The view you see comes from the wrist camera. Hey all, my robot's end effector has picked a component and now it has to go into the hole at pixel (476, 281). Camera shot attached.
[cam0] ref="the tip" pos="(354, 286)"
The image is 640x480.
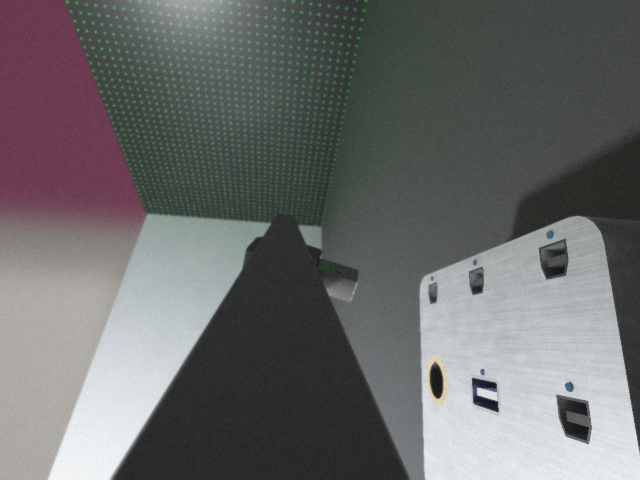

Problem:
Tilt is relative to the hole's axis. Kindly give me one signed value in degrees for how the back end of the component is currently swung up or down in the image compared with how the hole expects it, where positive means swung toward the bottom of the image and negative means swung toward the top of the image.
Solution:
-14°

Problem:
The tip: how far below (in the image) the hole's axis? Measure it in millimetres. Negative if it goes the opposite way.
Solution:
4.1

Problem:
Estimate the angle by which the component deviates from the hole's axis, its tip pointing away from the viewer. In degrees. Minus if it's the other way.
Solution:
-7

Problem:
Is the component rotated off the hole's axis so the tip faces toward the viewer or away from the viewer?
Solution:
Toward

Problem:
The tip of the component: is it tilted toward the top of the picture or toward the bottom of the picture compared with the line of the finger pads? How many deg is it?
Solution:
9° down

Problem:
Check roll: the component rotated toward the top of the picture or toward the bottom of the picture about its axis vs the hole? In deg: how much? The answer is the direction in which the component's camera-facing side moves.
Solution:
36° down

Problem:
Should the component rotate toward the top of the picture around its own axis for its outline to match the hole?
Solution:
Yes

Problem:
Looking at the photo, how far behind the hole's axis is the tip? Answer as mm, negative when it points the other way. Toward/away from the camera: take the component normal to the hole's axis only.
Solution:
-17.1

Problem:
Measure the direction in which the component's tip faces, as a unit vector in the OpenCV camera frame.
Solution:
[0.95, 0.29, -0.06]

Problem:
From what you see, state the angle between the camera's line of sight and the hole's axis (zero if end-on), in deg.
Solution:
61

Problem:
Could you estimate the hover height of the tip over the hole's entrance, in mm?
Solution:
46.0

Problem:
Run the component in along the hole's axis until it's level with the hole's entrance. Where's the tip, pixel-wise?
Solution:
(506, 296)

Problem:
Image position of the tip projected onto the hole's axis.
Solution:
(345, 273)
